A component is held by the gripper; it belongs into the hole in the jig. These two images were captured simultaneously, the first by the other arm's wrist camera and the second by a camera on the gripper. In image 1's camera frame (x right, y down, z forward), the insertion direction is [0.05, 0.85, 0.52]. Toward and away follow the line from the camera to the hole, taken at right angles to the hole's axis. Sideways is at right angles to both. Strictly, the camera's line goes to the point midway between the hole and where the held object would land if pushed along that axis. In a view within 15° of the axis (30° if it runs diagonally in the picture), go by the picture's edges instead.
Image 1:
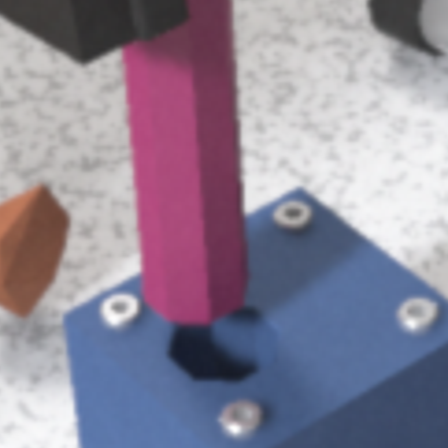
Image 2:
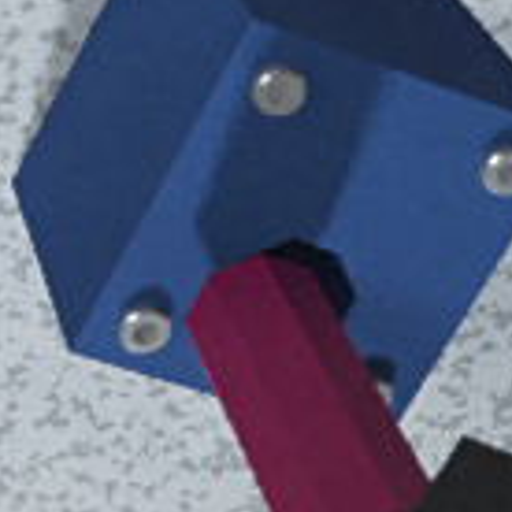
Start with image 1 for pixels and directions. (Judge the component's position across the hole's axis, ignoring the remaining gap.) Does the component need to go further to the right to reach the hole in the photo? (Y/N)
Y
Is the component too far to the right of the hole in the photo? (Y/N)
N
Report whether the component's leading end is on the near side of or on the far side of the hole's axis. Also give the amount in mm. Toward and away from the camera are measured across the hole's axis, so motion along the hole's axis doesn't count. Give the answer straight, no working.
far side, 5 mm
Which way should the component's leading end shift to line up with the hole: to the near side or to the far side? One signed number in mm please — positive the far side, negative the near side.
-5
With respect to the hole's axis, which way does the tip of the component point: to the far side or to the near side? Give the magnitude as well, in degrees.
near side, 0.7 degrees
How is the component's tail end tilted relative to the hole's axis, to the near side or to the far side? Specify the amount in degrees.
far side, 0.7 degrees
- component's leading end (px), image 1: (197, 294)
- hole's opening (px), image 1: (224, 342)
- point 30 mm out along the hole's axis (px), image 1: (208, 153)
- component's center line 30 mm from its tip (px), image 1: (182, 101)
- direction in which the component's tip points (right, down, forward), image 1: [0.04, 0.86, 0.51]
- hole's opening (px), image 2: (287, 302)
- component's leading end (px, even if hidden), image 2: (251, 309)
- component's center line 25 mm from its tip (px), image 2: (339, 482)
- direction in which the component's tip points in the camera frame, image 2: [-0.14, -0.37, 0.92]
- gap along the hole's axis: 4 mm
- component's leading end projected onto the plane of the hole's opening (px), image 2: (239, 284)
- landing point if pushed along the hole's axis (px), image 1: (199, 319)
